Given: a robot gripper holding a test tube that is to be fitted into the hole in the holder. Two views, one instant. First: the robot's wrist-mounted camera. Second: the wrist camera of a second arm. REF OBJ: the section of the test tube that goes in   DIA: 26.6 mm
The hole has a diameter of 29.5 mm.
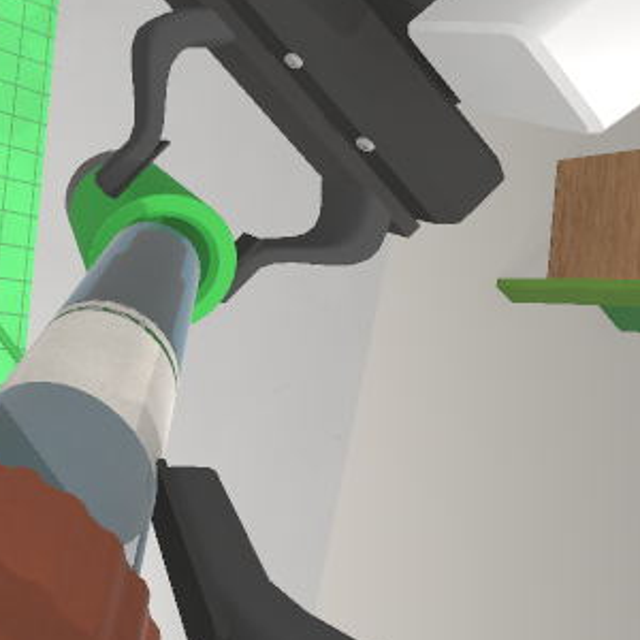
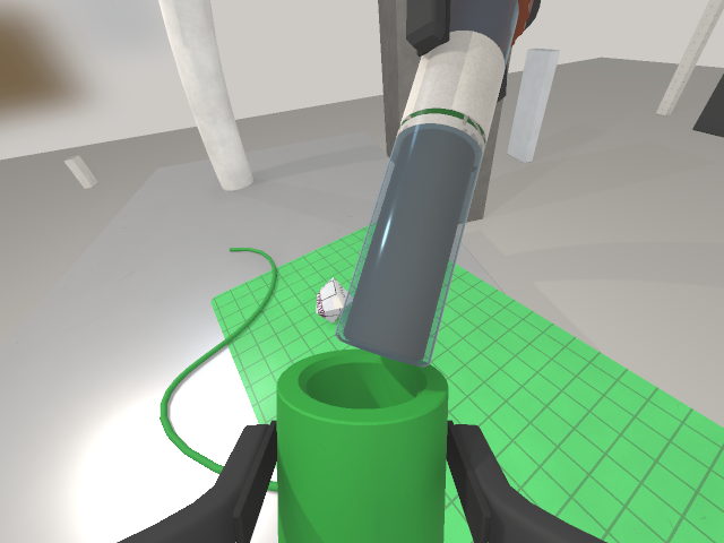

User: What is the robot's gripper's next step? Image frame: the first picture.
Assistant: Swing the test tube's back end 21.6° right, pivoting on its leading end. Shift the test tube 4.8 mm right and 2.0 mm down in the image. Then push it straight in.
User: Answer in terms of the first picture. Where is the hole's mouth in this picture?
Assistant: (162, 265)
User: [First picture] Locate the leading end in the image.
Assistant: (151, 265)
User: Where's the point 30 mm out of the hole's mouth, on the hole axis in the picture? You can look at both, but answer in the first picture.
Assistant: (194, 309)
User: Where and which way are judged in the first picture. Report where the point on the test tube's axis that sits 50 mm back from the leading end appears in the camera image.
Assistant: (117, 341)
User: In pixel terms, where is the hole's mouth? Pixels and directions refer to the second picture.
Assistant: (362, 375)
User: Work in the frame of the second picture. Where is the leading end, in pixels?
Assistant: (380, 352)
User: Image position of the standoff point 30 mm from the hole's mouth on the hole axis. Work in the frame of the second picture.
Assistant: (363, 262)
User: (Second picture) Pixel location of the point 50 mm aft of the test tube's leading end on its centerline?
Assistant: (427, 187)
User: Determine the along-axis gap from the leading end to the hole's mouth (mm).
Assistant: 5.7 mm
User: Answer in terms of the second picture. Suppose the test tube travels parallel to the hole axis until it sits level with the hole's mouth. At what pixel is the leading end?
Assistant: (380, 372)
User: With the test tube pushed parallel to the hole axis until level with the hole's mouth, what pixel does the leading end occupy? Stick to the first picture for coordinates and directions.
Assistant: (146, 258)
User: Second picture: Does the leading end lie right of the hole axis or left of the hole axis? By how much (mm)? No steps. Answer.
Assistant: right, 4.7 mm
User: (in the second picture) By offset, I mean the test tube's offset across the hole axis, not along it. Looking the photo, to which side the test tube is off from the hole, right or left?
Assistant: Right
